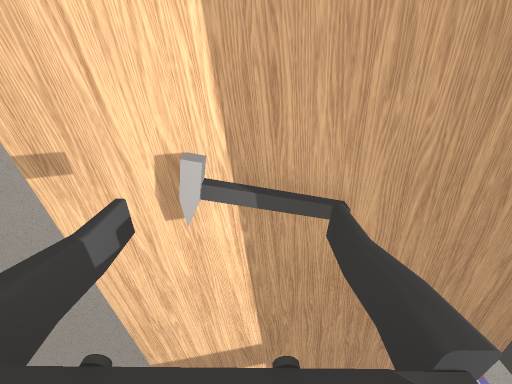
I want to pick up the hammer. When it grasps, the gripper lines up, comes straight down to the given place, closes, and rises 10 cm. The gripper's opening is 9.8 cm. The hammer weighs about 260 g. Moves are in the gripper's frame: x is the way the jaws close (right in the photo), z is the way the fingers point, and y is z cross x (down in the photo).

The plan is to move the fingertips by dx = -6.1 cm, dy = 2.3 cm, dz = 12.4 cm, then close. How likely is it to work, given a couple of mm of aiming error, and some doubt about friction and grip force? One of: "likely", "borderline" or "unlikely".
likely

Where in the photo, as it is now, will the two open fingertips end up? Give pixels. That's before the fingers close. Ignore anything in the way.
(135, 163) and (231, 166)

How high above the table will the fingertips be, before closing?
1.4 cm
